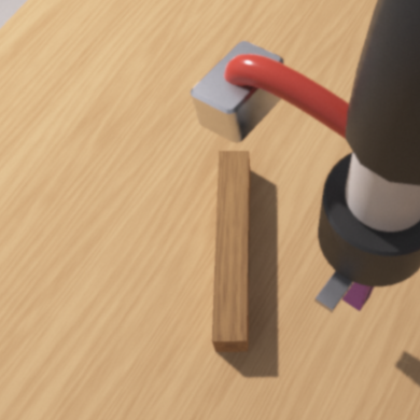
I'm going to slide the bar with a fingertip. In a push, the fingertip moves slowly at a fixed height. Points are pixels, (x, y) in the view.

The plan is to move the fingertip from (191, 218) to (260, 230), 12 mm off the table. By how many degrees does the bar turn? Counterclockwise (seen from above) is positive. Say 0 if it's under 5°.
-30
